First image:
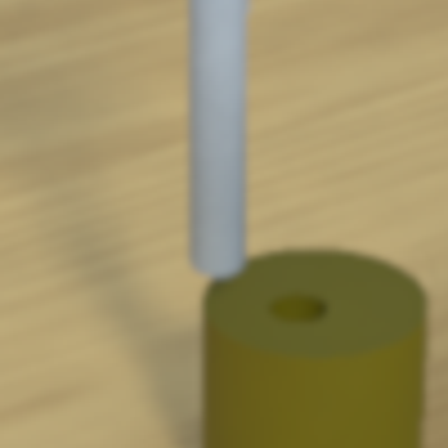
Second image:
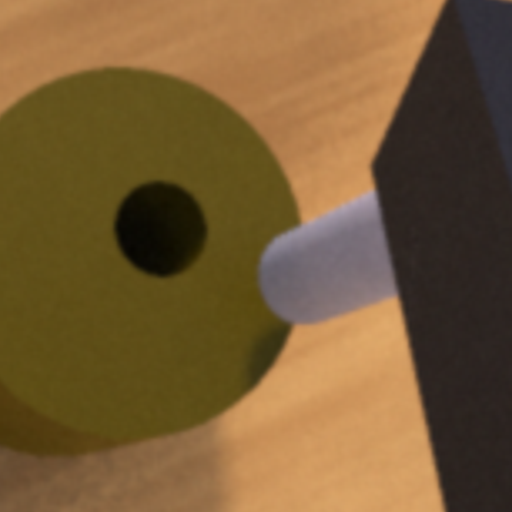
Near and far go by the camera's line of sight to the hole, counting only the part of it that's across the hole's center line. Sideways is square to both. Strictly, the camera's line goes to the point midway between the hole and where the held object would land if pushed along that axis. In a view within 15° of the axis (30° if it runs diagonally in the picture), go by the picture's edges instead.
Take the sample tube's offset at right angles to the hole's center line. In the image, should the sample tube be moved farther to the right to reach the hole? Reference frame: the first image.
Yes
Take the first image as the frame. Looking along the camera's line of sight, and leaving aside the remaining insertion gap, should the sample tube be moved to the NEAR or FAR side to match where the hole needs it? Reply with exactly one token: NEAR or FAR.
NEAR
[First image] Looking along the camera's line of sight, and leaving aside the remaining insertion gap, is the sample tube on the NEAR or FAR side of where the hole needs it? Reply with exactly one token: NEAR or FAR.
FAR
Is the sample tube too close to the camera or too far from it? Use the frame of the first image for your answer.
Too far
